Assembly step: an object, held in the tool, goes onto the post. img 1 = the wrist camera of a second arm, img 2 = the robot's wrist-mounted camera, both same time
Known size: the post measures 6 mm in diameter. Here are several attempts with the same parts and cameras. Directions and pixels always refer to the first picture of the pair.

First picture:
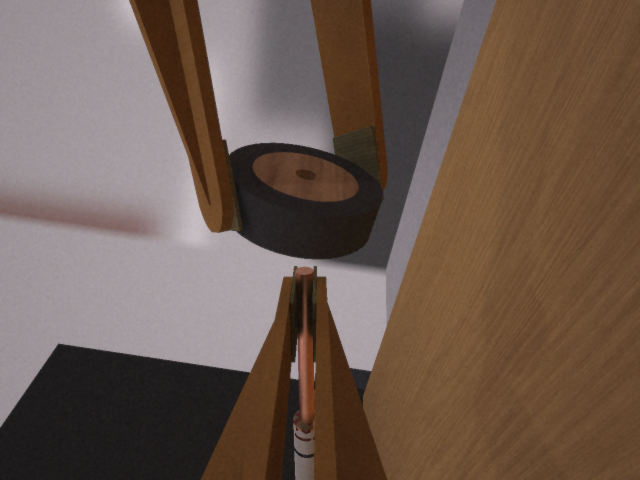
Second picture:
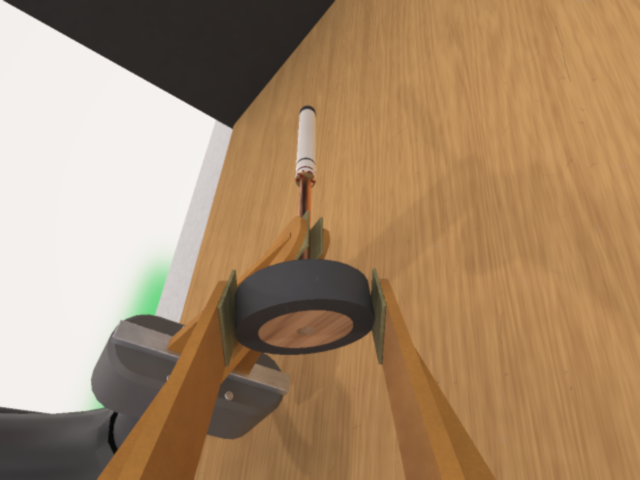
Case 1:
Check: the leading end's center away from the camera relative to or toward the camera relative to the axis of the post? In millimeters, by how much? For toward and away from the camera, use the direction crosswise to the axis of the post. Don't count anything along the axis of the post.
Away, 4.3 mm

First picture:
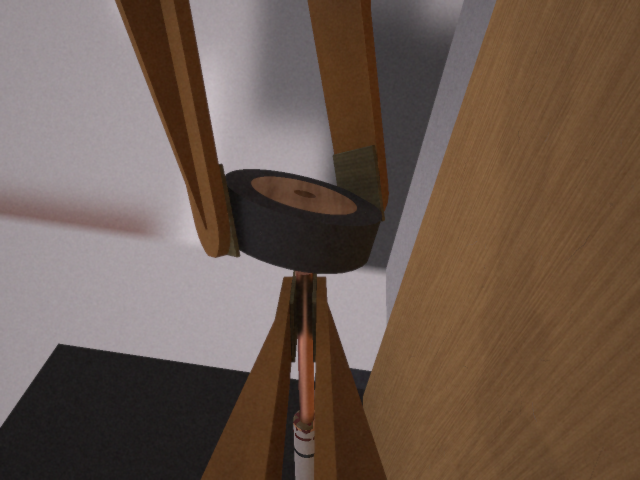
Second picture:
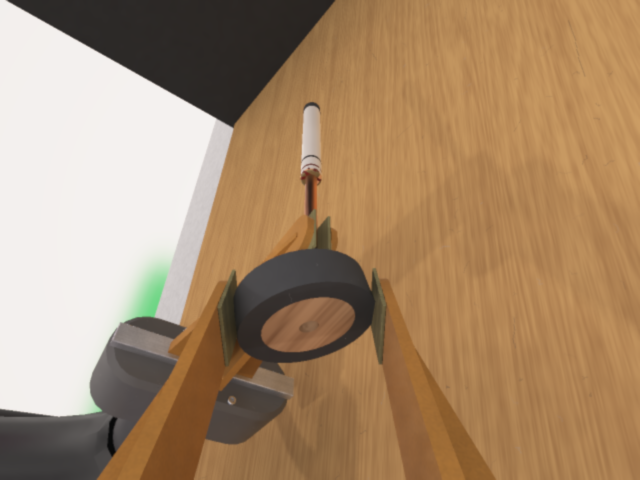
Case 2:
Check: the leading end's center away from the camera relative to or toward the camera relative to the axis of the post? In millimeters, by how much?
Toward, 1.6 mm

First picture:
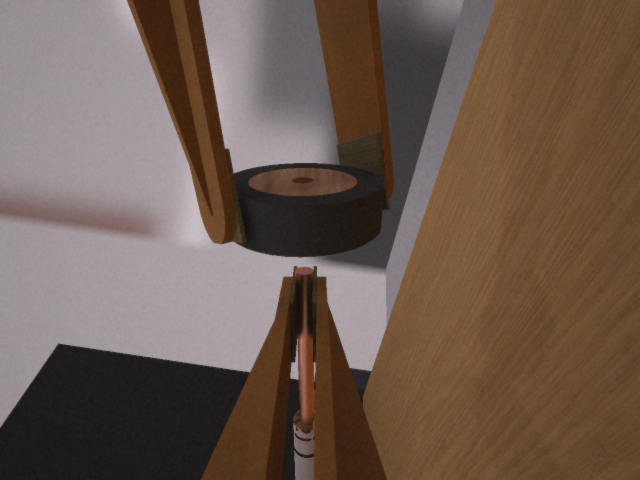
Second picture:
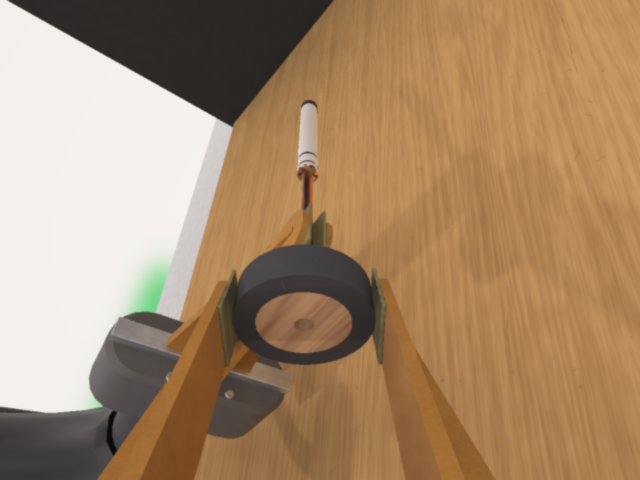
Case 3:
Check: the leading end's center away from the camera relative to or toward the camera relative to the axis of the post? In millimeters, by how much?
0.0 mm
